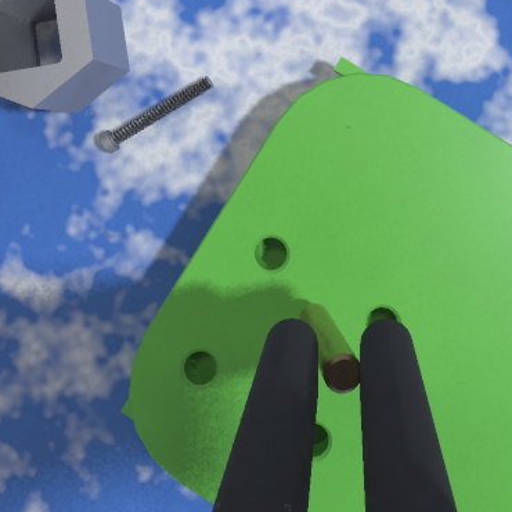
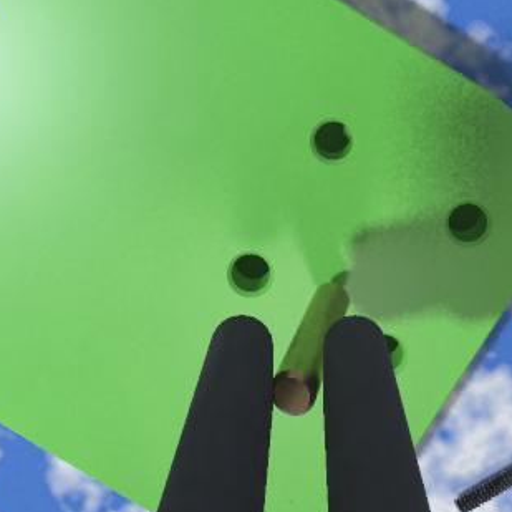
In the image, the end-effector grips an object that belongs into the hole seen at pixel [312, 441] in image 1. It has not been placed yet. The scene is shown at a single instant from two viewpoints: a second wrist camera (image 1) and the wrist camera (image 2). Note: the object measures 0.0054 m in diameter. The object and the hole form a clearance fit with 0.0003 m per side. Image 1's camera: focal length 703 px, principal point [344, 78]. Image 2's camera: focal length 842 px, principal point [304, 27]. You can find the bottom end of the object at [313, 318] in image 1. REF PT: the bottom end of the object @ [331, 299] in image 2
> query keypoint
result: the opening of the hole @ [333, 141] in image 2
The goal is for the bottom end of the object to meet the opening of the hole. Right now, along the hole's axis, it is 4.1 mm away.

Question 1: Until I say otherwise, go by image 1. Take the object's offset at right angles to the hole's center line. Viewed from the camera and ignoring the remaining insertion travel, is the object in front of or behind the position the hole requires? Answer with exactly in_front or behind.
in_front

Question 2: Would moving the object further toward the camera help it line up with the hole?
No
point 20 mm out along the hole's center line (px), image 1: [306, 498]
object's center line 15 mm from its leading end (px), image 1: [326, 343]
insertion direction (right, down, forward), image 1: [0.00, 0.08, 1.00]
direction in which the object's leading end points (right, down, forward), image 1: [-0.18, 0.07, 0.98]
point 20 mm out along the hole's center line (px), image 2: [338, 172]
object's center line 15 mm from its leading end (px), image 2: [314, 341]
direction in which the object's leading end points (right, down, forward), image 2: [0.18, -0.05, 0.98]
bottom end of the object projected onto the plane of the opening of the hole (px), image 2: [331, 288]
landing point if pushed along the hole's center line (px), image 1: [314, 312]

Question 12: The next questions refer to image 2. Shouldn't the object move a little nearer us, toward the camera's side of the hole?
Yes

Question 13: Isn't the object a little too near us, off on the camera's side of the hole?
No
